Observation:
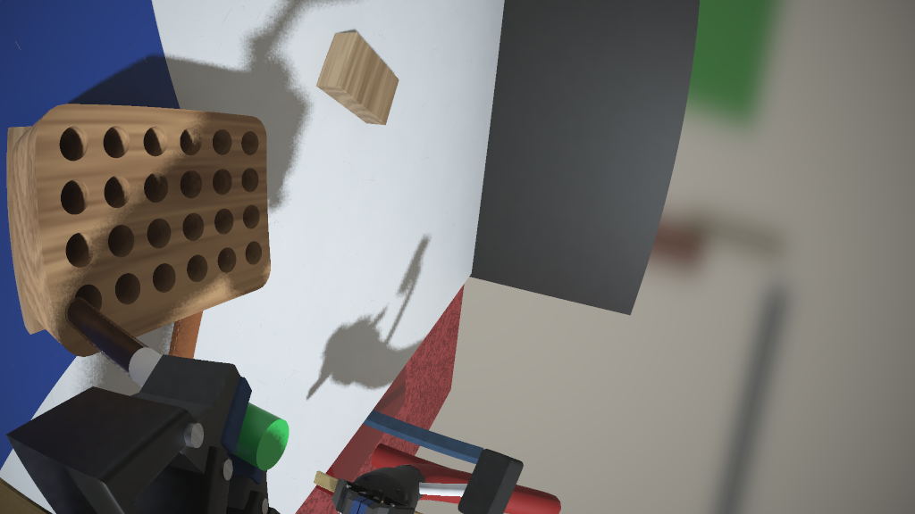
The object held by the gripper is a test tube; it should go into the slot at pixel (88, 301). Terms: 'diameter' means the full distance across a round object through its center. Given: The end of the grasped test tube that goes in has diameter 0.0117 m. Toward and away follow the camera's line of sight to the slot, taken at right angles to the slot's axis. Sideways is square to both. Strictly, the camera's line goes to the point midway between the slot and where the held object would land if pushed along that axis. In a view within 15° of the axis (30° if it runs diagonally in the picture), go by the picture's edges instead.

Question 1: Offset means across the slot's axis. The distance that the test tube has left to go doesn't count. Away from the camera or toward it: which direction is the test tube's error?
Toward the camera.
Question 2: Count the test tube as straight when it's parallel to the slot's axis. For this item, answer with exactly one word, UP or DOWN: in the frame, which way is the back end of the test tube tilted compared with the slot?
DOWN
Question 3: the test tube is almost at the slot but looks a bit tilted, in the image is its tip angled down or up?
its tip is angled up.
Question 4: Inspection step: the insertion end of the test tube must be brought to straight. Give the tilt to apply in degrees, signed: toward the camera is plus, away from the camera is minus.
-10°
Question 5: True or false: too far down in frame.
True
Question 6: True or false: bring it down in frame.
False
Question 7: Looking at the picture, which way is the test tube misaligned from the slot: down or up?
Down
